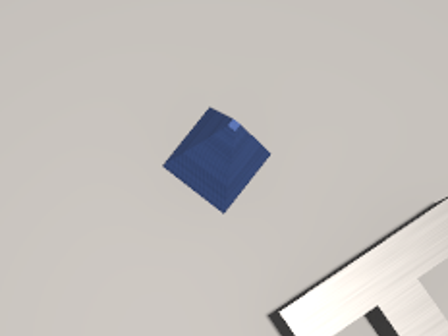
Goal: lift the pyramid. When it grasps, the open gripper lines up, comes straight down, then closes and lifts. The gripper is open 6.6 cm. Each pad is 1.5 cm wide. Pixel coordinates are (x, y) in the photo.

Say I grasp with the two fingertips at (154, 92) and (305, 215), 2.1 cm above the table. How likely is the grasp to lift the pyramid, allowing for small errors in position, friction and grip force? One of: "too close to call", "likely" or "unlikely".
likely
